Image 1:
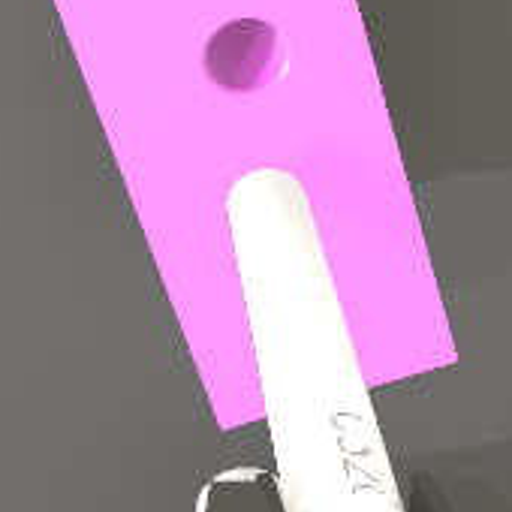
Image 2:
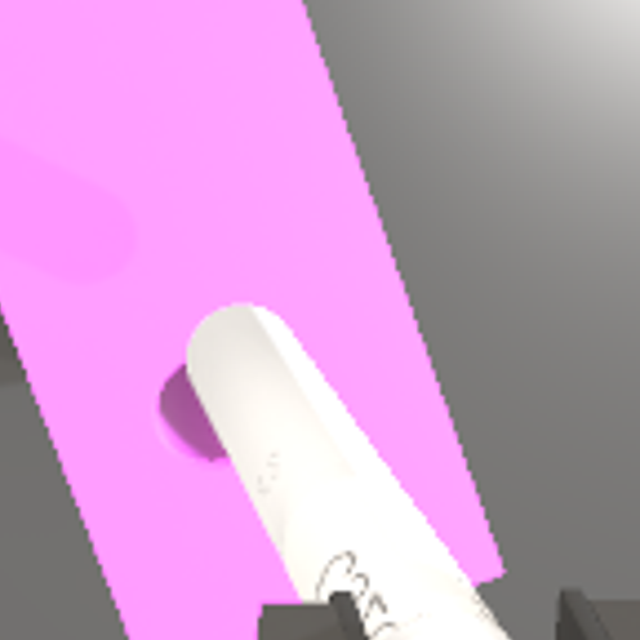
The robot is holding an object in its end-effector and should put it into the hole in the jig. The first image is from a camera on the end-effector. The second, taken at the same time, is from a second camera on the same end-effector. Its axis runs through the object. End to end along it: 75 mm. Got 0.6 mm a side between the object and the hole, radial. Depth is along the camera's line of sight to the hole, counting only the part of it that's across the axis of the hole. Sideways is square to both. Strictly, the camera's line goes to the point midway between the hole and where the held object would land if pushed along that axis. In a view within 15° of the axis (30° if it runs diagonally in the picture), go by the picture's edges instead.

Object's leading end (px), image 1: (265, 199)
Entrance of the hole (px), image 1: (246, 57)
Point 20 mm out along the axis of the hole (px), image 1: (277, 126)
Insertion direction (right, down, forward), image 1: [0.00, -0.41, 0.91]
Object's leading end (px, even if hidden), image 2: (238, 353)
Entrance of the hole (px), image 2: (213, 410)
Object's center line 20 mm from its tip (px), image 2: (293, 445)
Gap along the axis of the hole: 17 mm
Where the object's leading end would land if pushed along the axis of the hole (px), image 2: (212, 292)
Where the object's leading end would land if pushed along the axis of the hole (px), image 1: (242, 136)
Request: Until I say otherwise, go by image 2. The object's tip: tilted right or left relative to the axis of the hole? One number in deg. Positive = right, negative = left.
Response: -3
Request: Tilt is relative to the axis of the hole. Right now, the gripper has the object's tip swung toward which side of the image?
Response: Left
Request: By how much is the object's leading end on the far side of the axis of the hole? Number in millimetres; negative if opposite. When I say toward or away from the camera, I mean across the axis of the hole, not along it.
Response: -11
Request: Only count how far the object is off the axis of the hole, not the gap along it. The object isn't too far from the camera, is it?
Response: No, it isn't.
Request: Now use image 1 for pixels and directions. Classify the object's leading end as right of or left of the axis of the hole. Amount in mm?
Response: 4 mm left
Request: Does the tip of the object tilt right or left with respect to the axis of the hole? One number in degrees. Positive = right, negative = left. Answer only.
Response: 3
